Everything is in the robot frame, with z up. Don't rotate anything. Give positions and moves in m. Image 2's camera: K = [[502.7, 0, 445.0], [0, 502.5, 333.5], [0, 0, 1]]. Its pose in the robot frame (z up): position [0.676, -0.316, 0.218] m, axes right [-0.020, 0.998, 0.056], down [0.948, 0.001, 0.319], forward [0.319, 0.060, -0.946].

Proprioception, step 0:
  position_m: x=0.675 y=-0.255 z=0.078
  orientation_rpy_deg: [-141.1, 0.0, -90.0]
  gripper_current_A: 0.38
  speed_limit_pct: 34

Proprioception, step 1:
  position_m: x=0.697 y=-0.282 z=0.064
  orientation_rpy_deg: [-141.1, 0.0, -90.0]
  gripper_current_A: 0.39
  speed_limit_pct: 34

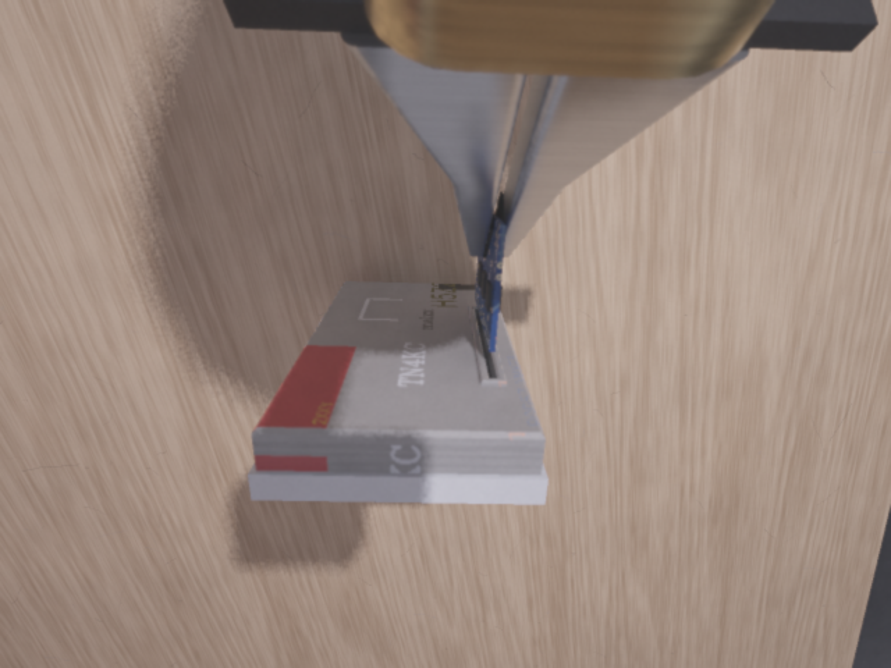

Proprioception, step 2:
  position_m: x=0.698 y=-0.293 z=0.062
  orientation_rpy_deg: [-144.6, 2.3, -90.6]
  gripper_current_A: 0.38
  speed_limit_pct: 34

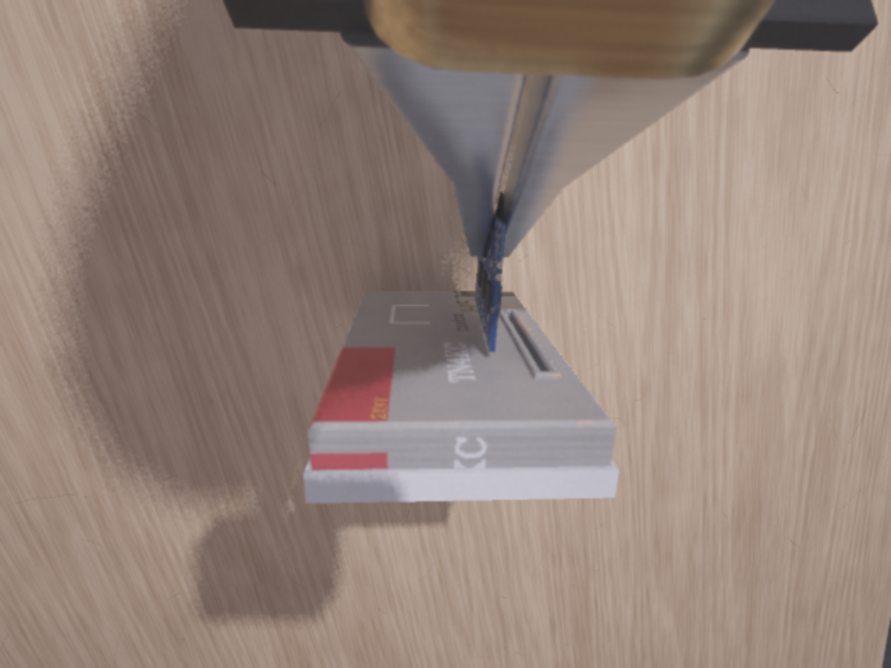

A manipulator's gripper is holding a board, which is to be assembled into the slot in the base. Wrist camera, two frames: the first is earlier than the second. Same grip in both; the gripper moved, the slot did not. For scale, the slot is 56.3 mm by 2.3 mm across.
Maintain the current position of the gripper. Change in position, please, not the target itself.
x=0.000 y=0.000 z=0.000
